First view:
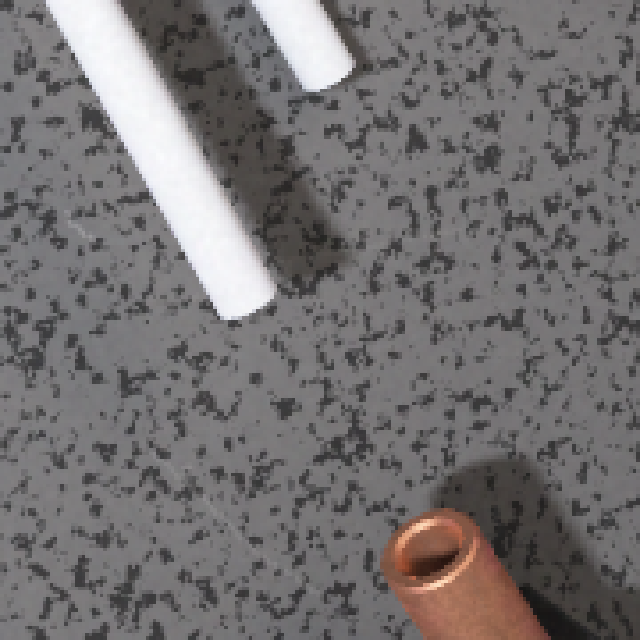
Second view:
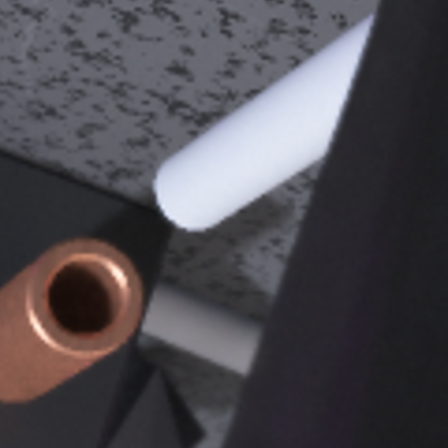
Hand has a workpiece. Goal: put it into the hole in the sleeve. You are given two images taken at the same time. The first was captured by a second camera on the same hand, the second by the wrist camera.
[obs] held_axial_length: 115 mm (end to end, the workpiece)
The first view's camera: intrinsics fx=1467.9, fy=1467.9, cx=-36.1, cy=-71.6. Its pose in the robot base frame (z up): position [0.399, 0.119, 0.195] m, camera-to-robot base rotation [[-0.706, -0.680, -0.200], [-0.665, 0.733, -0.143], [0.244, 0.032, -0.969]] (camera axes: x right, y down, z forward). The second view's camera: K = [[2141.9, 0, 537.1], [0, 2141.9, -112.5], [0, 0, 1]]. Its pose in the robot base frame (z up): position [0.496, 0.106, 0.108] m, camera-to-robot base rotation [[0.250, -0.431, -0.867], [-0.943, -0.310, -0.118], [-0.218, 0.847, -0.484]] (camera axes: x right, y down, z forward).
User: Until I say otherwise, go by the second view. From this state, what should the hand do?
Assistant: Tilt the workpiece's tail end 7° left and 4° toward the bottom of the picture, pivoting on its tip. Move the workpiece 1 mm right and 2 mm toward the bottom of the picture. Then slide it straight in.
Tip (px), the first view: (247, 300)
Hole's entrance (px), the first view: (427, 547)
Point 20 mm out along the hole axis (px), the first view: (338, 411)
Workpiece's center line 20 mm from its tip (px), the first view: (160, 144)
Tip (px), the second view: (193, 190)
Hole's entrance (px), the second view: (86, 295)
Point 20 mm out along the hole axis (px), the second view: (145, 253)
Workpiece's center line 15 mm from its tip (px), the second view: (272, 137)
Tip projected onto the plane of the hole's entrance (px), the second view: (78, 276)
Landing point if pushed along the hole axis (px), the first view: (411, 548)
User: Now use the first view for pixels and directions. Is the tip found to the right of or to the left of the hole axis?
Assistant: Left
